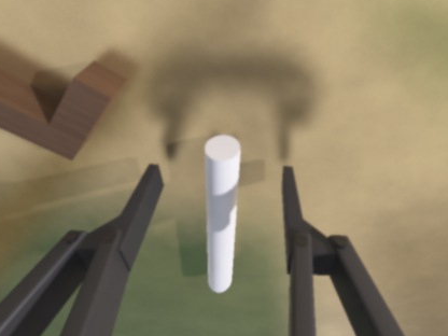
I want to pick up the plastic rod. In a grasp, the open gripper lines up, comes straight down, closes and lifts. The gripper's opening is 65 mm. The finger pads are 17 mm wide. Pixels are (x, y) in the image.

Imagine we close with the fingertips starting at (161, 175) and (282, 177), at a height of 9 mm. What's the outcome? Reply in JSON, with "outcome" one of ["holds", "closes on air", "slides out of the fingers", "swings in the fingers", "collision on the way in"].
{"outcome": "holds"}
